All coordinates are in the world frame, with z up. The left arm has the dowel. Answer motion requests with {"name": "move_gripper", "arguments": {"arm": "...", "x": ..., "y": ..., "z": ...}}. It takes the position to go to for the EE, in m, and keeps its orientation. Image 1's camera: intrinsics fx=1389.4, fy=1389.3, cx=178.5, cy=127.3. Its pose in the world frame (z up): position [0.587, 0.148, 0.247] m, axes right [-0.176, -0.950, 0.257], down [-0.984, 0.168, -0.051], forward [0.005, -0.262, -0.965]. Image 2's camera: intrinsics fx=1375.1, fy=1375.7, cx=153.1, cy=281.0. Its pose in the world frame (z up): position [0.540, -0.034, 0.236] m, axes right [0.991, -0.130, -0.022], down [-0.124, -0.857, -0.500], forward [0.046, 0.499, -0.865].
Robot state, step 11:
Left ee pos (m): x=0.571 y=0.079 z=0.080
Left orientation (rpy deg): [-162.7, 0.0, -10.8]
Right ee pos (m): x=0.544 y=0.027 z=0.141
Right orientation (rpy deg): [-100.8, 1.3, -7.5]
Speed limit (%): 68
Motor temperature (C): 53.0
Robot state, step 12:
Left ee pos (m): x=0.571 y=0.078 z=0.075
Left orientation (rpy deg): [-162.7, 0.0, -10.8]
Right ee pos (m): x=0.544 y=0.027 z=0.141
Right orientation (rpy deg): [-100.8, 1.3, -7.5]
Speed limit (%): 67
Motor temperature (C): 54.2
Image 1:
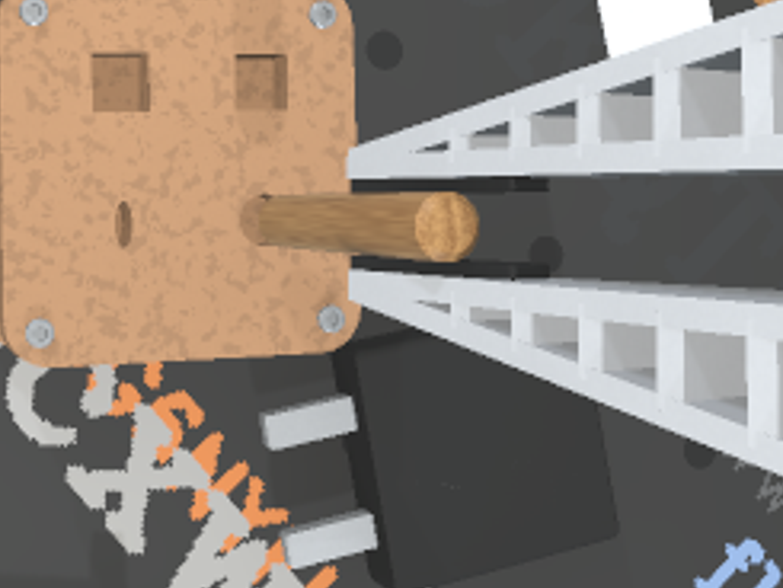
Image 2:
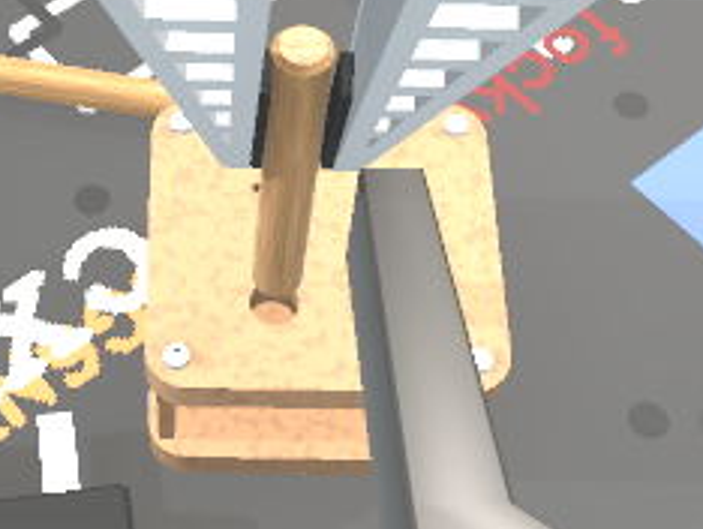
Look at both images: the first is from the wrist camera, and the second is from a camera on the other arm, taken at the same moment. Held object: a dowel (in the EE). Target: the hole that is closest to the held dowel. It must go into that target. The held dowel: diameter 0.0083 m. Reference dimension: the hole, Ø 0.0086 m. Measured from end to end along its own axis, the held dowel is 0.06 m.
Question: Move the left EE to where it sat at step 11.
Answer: {"name": "move_gripper", "arguments": {"arm": "left", "x": 0.571, "y": 0.079, "z": 0.080}}

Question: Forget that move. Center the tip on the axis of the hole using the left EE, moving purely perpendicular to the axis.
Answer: {"name": "move_gripper", "arguments": {"arm": "left", "x": 0.571, "y": 0.078, "z": 0.075}}
